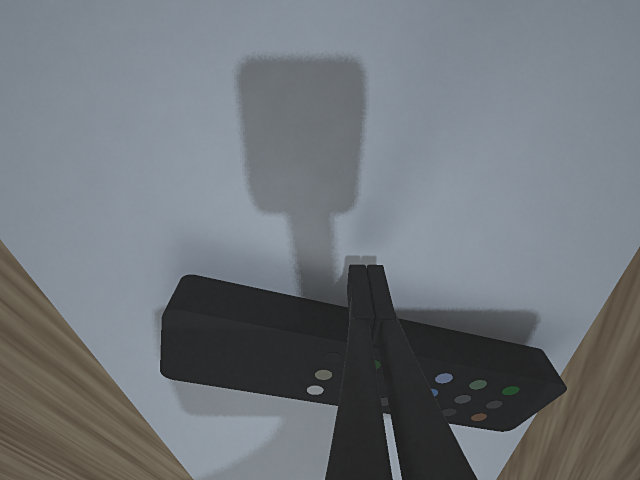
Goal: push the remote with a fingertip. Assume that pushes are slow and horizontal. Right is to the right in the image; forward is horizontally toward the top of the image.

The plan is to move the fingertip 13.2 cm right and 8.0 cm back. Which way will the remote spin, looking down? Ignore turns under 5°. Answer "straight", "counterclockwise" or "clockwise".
straight

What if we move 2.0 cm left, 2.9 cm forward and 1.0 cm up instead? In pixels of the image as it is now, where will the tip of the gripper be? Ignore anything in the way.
(300, 221)

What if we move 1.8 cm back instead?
(360, 313)

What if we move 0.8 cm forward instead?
(366, 260)
